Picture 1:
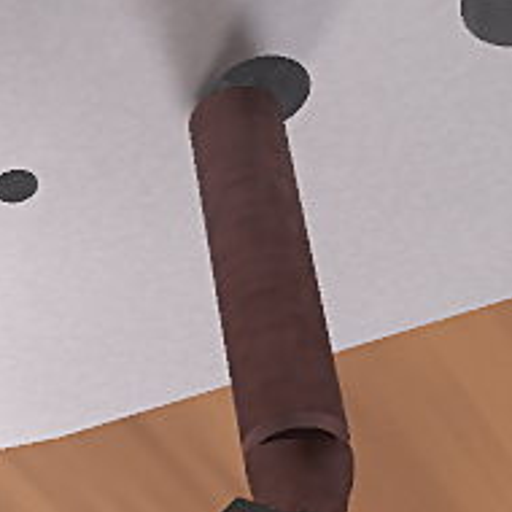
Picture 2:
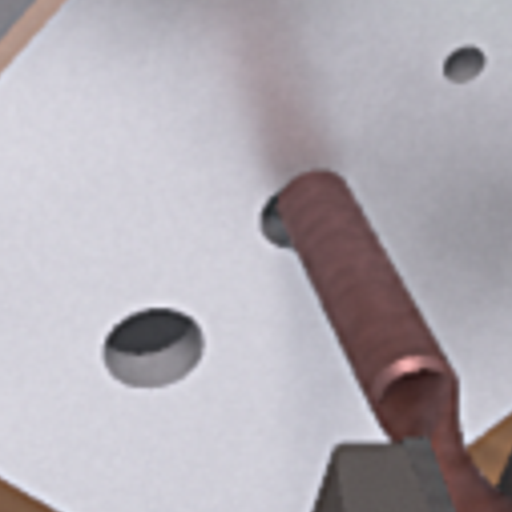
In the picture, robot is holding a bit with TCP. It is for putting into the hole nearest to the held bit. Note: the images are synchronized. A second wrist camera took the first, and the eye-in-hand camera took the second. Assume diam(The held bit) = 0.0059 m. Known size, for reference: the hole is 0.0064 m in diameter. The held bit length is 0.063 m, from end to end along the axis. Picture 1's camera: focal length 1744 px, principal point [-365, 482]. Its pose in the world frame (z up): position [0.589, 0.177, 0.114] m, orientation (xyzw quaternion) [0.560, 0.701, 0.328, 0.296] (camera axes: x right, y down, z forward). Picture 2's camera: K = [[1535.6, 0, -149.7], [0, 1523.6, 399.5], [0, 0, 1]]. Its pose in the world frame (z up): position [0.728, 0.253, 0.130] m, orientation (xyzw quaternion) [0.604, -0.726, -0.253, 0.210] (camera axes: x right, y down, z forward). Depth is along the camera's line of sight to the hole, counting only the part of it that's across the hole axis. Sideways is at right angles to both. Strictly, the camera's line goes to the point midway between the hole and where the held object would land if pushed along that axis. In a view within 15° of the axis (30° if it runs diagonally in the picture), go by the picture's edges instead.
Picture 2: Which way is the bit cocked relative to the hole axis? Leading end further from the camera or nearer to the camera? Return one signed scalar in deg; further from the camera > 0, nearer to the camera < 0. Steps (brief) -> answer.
Leading end at [312, 198]
30 mm back along its center line: [424, 413]
If it were straight, that would be at [418, 430]
The difference has a component of 13.2 px nearer to the camera
At about 11.03 px/mm, that's 13.2 / 11.03 = 1.2 mm
Its tail end leans asin(1.2 / 30) = 2° that way, so its leading end points further from the camera
Answer: 2
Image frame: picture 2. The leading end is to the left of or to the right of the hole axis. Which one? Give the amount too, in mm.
1.6 mm right
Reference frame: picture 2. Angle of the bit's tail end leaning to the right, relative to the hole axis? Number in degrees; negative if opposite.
1
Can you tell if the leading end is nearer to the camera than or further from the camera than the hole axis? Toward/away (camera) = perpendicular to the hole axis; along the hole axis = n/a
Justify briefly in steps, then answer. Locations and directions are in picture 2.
Picture 2: leading end at [312, 198], hole at [298, 216]
Picture 1: leading end at [233, 113], hole at [259, 94]
Let g be the gap along the axis, d the offset away from picture 2's camera, and s the offset to the right in picture 2
s ≈ 1.6 mm
In picture 2 it looks -0.9 mm out along the axis: 0.57 g + 0.82 d - 0.01 s = -0.9
In picture 1 it looks 0.7 mm out along the axis: 0.67 g - 0.7 d - 0.23 s = 0.7
Solving: g = 0.3 mm, d = -1.3 mm
Answer: nearer
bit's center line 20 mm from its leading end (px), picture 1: [276, 342]
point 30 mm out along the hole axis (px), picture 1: [351, 445]
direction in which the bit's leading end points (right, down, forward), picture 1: [0.07, -0.82, 0.57]
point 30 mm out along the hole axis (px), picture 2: [400, 449]
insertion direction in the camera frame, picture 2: [0.00, -0.62, 0.78]
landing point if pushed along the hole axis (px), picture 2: [311, 197]
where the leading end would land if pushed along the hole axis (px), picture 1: [233, 110]
